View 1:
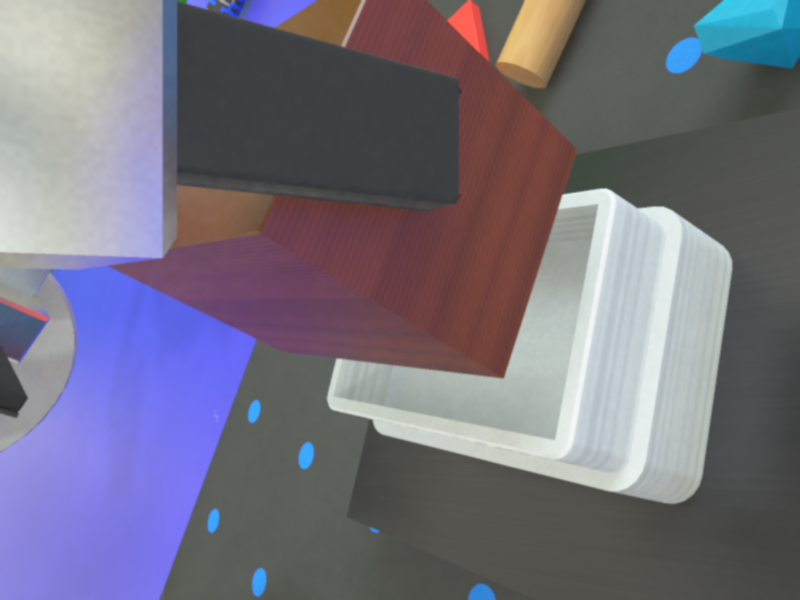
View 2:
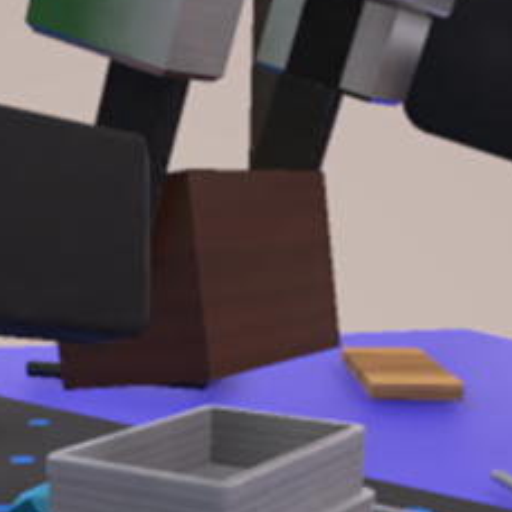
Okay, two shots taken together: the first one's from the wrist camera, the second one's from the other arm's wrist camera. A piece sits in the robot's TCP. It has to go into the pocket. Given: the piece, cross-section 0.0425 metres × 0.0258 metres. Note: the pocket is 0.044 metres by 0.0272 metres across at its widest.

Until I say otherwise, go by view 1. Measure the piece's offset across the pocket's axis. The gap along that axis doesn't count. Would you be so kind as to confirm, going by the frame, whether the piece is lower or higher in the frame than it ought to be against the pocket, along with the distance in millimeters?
Higher, 4.1 mm
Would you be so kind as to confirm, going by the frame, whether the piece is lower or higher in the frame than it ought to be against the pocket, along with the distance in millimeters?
Higher, 4.1 mm
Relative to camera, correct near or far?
Far
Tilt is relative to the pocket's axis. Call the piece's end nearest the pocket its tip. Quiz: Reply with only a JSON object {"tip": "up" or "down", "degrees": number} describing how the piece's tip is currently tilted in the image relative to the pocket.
{"tip": "down", "degrees": 8.9}
